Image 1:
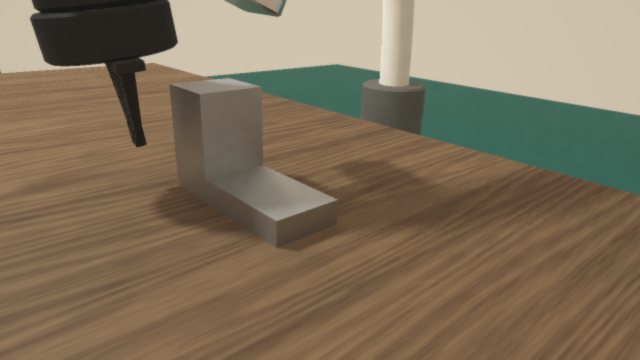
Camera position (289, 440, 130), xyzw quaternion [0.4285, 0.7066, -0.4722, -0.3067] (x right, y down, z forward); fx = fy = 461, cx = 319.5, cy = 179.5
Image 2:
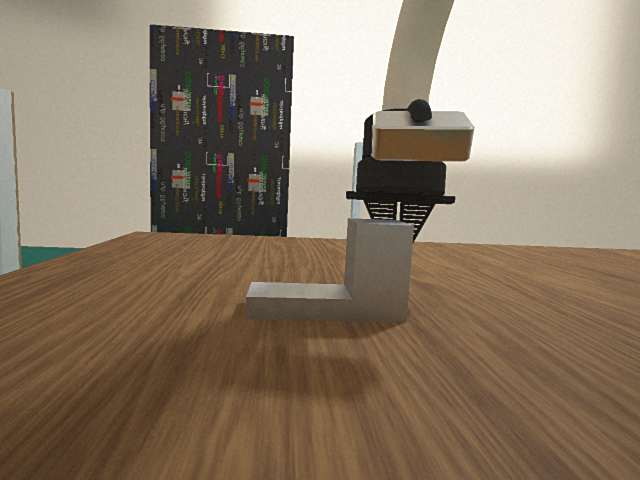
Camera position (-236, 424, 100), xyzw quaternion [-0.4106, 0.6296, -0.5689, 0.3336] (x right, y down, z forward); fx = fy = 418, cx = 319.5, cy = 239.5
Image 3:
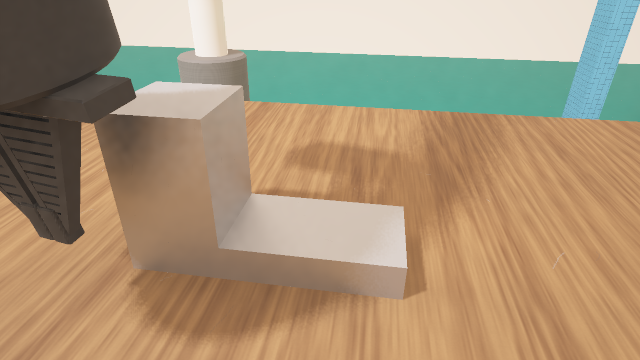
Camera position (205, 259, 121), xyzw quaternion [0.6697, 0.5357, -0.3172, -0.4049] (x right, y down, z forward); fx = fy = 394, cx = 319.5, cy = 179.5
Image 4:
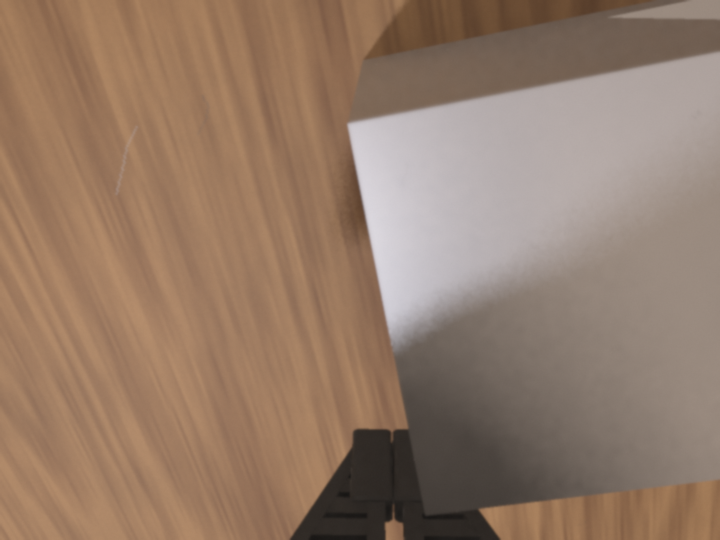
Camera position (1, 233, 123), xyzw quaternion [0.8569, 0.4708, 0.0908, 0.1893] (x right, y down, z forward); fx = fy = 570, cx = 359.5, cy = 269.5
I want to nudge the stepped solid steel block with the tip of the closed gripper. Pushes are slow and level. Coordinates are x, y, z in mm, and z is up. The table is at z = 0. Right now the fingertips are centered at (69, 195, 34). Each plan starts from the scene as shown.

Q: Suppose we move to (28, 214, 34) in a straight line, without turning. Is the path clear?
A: No

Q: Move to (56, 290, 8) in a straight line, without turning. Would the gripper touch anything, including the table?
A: Yes

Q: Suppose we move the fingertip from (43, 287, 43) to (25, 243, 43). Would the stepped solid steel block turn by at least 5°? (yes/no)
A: yes

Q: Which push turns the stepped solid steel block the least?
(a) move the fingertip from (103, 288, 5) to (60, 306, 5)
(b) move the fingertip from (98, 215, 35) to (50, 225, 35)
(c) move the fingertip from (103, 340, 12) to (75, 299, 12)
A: (c)

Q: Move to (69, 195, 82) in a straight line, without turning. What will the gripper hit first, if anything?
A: Nothing

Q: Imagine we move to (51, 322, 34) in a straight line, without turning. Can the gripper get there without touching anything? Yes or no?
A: No
